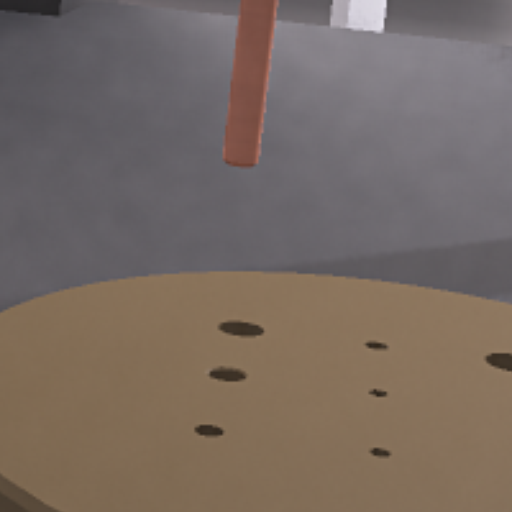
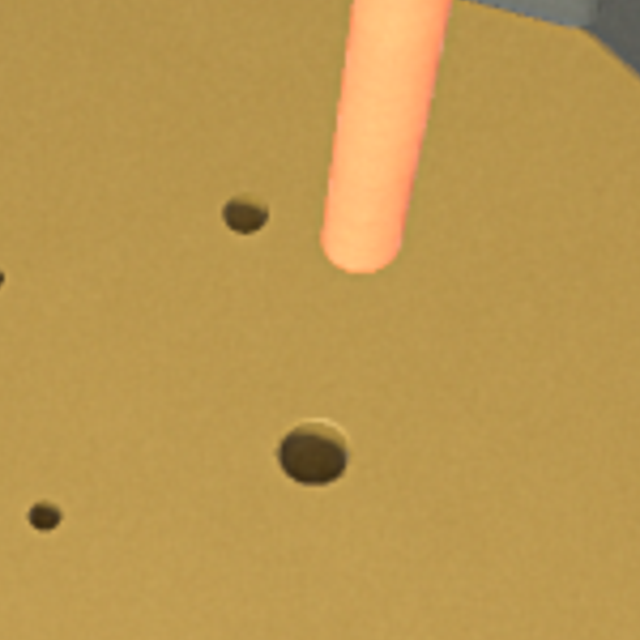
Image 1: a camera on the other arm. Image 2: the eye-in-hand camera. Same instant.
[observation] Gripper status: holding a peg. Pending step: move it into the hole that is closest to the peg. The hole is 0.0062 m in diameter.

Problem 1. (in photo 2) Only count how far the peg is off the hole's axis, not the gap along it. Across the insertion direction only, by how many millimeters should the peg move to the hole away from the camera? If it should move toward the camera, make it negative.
-3 mm
